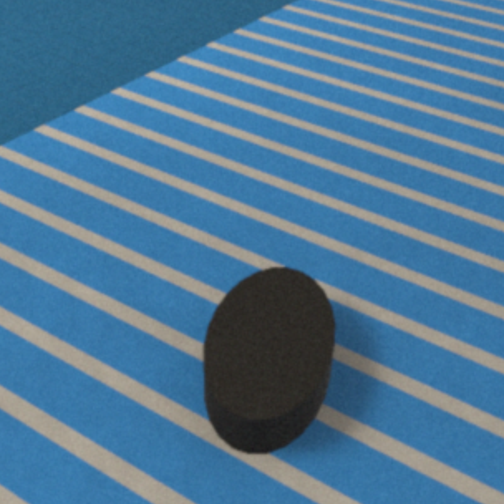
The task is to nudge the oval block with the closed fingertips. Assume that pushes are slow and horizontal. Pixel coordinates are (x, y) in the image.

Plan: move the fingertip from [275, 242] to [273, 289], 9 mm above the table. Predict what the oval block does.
It slides along with almost no turn.
